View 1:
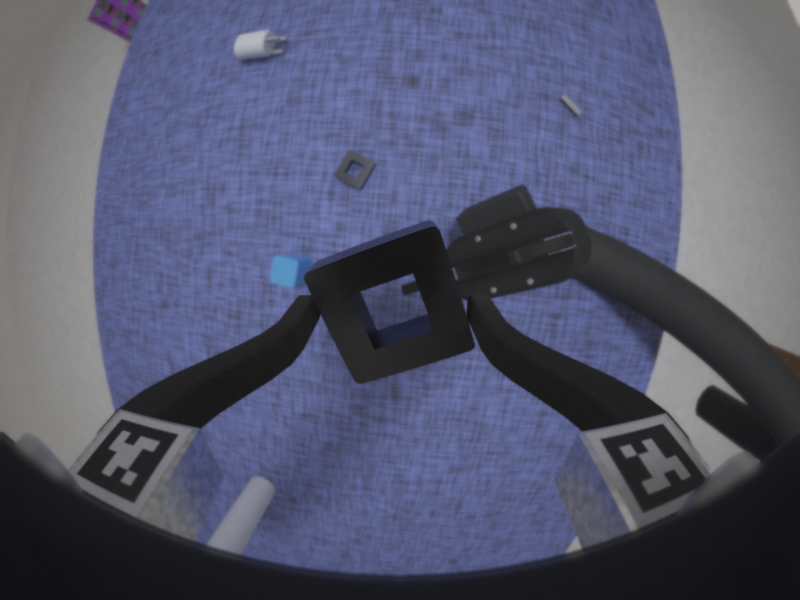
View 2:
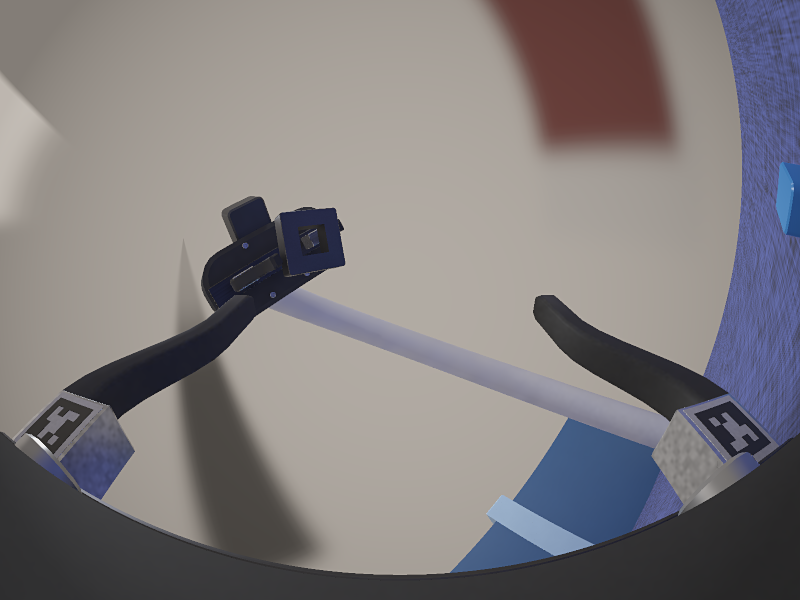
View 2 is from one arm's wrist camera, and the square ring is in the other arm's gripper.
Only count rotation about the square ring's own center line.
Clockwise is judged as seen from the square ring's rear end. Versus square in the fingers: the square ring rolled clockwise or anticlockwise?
Anticlockwise
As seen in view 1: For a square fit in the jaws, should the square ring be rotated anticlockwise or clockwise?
Clockwise
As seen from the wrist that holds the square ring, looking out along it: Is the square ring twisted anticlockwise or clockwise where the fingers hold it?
Anticlockwise
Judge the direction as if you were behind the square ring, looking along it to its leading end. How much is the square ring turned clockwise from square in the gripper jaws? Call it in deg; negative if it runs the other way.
-20
